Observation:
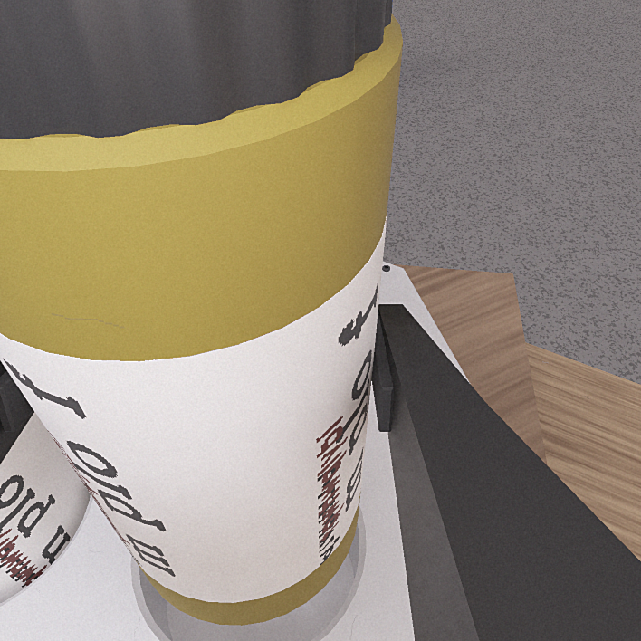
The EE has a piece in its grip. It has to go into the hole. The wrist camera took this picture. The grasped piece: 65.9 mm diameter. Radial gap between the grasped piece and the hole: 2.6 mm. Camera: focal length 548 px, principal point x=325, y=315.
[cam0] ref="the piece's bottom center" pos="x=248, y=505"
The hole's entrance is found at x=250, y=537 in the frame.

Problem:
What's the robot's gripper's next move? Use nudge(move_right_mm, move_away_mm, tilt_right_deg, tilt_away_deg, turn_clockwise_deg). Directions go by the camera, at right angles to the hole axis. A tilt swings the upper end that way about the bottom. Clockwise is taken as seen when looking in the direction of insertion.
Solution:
nudge(-1.7, -1.0, 0, 0, 0)
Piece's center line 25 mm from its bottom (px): x=238, y=463
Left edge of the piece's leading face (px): x=143, y=537
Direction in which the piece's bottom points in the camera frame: [0.00, 0.70, 0.72]
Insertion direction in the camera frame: [0.00, 0.70, 0.71]
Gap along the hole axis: 19.9 mm
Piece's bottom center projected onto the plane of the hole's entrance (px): x=254, y=532
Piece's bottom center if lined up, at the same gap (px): x=243, y=510
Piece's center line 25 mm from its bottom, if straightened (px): x=239, y=462
